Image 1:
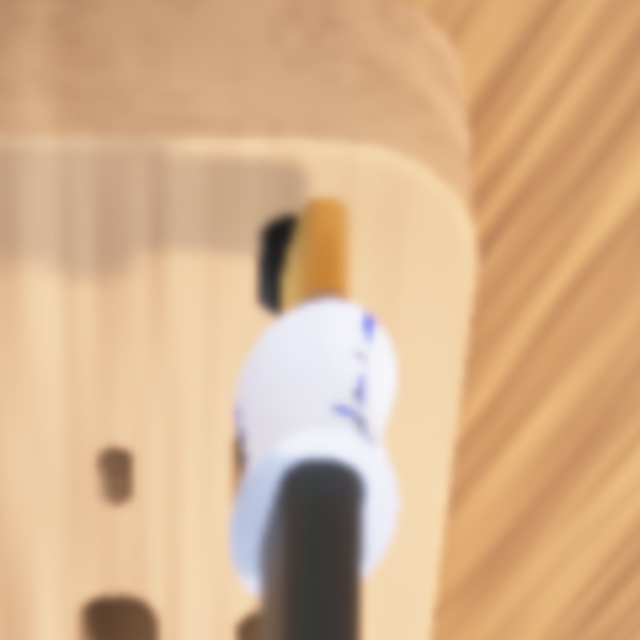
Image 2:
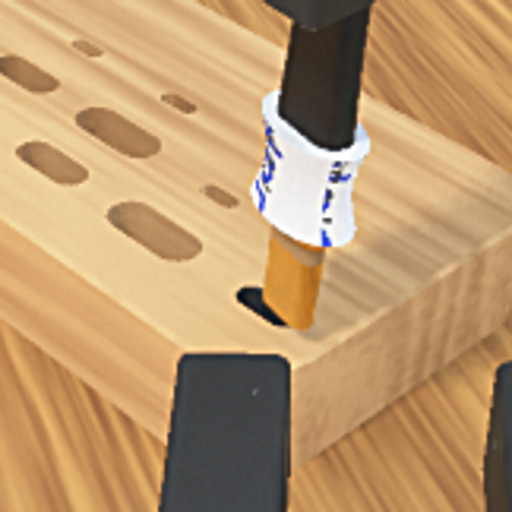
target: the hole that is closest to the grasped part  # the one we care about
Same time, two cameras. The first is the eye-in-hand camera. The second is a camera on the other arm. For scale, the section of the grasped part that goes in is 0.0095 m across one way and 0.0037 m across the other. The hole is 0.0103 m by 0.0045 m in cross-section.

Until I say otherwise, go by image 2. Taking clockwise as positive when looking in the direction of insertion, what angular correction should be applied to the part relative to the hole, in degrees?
-10°
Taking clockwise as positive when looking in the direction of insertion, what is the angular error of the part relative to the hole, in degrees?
10°
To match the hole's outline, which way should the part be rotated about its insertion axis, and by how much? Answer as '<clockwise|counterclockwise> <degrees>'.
counterclockwise 10
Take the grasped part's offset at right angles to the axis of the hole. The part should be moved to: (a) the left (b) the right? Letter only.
a
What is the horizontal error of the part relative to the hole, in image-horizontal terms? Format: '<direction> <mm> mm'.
right 3 mm
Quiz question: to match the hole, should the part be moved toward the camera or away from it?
Away from it
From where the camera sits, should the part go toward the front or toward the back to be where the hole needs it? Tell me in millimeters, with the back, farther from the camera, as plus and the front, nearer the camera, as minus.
+5 mm
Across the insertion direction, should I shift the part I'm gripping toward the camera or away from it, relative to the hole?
I should shift it away from the camera.
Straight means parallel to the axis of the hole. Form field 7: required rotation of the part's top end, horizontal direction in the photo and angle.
Left, 2°
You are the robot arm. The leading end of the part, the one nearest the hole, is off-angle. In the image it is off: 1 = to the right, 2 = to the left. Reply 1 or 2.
2
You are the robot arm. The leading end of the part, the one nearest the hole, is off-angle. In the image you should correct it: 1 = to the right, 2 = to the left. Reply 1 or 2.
1
